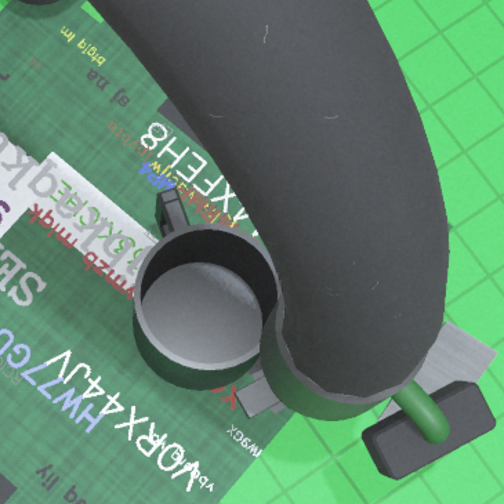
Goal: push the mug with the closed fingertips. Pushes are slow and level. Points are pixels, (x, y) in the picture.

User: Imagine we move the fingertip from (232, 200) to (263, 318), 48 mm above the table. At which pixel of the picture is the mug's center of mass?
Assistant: (200, 303)

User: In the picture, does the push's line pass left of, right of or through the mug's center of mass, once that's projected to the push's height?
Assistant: Right of it

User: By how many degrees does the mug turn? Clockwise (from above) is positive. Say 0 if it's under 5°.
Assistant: 47
